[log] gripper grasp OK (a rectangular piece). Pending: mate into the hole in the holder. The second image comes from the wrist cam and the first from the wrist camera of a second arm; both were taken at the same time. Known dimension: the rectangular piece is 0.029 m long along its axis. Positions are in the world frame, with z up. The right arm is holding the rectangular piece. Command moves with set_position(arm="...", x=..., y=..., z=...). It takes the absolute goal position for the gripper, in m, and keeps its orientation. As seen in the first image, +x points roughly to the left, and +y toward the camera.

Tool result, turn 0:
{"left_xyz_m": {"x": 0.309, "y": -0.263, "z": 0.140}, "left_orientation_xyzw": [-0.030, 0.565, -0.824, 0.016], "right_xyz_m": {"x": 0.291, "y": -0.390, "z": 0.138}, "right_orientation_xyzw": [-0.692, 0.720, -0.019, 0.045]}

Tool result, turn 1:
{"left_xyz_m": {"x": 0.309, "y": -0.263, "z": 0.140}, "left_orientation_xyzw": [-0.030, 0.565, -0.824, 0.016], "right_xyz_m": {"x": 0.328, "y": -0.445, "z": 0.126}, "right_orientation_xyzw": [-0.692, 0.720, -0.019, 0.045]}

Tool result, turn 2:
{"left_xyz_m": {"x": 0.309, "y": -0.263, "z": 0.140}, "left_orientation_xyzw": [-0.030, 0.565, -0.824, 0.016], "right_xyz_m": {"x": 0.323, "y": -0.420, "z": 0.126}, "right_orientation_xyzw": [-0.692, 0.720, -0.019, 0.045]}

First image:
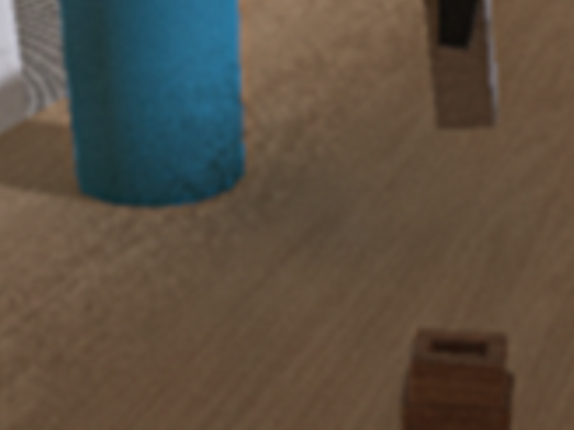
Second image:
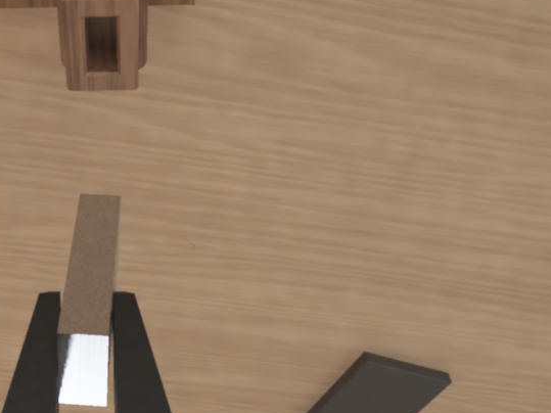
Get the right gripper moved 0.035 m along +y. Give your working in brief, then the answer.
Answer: Now at {"x": 0.323, "y": -0.420, "z": 0.126}
Move by {"x": 0.000, "y": 0.035, "z": 0.000}
x: 0.323 + 0.000 = 0.323
y: -0.420 + 0.035 = -0.385
z: 0.126 + 0.000 = 0.126
=> set_position(arm="right", x=0.323, y=-0.385, z=0.126)
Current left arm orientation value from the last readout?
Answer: [-0.030, 0.565, -0.824, 0.016]
